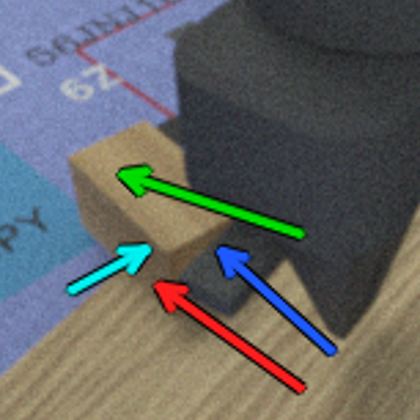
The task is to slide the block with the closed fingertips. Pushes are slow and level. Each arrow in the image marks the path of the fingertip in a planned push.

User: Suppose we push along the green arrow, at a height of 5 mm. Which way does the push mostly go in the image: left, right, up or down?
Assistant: left

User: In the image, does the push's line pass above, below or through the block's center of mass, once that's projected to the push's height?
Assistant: Above it

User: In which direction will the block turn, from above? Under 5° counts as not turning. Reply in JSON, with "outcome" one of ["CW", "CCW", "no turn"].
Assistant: {"outcome": "CCW"}
